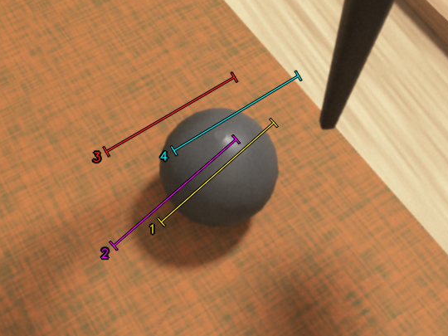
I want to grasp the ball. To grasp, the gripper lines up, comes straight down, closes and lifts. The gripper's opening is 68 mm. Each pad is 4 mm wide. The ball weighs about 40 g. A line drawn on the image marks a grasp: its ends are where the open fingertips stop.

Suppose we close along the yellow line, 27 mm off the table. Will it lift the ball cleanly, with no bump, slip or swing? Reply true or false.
true
